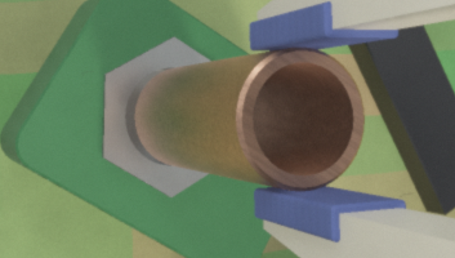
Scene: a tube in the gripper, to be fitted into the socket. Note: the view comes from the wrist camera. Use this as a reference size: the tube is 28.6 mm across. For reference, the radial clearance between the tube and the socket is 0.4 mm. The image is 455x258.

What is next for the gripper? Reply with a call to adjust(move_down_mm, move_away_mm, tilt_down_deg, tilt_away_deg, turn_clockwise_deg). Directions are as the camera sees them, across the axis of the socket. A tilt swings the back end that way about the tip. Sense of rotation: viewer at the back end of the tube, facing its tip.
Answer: adjust(0.0, 0.3, 0, 0, 0)
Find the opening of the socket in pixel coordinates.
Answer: (172, 116)
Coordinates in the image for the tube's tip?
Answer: (183, 116)
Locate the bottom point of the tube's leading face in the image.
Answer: (182, 166)
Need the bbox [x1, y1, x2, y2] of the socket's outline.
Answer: [125, 68, 218, 165]
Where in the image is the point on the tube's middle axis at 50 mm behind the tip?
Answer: (252, 117)
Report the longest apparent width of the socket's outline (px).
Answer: 98 px
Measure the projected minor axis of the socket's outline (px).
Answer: 93 px
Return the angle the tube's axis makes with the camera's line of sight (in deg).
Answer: 18 degrees
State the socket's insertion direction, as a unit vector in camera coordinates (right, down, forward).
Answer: [-0.38, 0.08, 0.92]
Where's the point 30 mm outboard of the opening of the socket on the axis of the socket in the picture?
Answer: (207, 117)
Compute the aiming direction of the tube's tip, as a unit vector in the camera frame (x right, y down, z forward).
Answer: [-0.38, 0.08, 0.92]
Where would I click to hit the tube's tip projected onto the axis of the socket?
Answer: (184, 116)
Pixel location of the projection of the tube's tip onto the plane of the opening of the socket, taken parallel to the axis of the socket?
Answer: (171, 116)
